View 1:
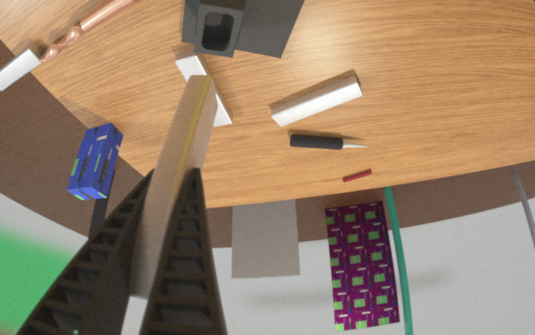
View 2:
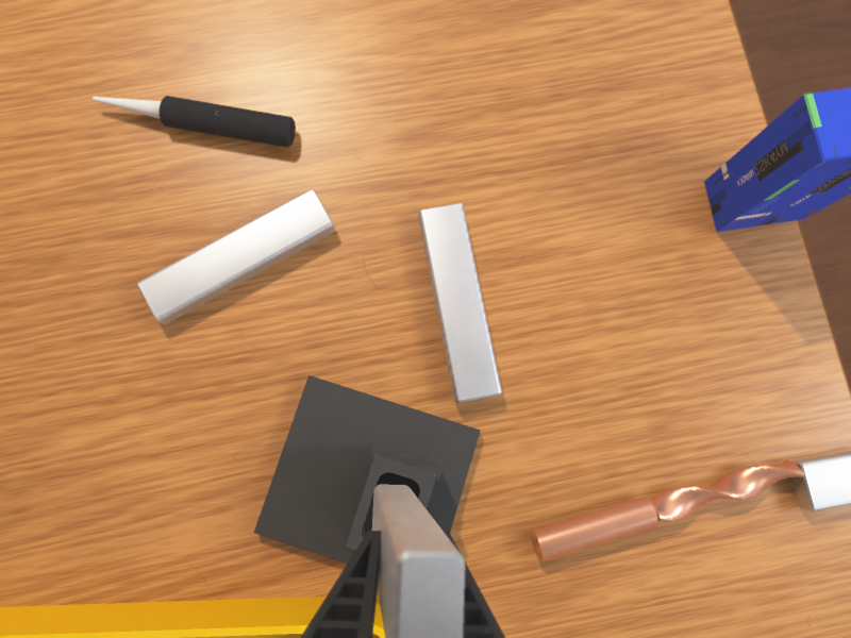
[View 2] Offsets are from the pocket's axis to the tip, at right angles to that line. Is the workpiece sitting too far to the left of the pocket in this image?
No

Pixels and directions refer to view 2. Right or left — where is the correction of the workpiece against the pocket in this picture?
Left

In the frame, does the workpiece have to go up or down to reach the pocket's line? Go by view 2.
It has to go down in the frame.

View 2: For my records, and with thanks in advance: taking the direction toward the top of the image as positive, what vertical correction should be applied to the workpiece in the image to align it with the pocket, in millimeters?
-2 mm

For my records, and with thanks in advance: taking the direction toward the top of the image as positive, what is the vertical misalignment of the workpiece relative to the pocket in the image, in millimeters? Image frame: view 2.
+2 mm

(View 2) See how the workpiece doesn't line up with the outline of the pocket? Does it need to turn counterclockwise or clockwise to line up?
clockwise

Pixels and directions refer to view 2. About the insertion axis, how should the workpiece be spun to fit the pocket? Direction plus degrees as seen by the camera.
CW 15.4°

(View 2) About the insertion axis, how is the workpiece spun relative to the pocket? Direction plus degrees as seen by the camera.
CCW 15.4°

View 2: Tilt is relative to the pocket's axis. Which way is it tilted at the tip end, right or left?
left

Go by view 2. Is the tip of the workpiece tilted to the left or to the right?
The tip is tilted to the left.

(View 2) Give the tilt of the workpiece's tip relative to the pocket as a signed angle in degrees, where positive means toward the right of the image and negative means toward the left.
-5.9°

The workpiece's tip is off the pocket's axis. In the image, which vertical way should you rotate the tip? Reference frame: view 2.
Down

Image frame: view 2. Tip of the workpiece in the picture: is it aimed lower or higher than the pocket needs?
higher
